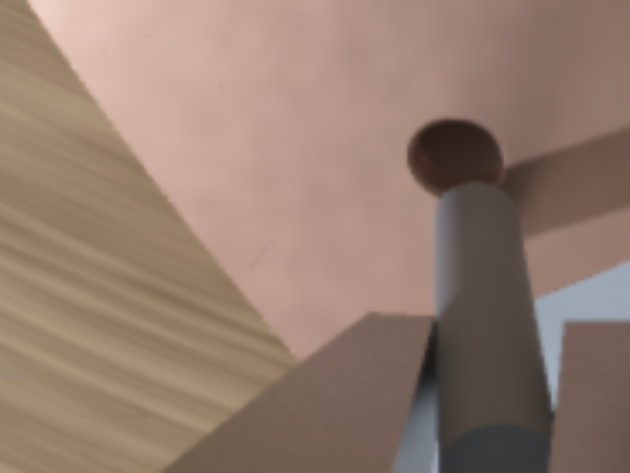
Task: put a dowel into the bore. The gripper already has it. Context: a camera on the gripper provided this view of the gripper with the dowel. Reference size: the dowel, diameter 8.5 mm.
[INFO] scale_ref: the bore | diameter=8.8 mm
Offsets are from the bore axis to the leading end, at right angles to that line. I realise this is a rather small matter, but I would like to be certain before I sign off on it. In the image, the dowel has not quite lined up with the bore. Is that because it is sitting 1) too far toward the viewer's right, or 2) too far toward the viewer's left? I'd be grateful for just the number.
1
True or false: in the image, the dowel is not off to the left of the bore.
True
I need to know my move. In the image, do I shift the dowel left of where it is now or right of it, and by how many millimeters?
Left of it, 3.1 mm
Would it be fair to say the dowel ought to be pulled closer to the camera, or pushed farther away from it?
pulled
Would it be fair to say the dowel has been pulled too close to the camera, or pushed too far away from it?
pushed
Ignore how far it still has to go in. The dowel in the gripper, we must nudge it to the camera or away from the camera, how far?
To the camera, 5.7 mm.
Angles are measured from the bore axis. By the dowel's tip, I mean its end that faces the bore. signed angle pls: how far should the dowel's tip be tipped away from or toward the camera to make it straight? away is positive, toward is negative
-11°
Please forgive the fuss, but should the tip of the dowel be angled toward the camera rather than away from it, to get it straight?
Yes
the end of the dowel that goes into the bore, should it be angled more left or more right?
right
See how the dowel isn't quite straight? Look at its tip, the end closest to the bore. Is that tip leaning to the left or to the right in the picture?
Left
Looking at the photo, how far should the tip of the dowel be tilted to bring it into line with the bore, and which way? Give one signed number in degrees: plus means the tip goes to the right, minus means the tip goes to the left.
7°
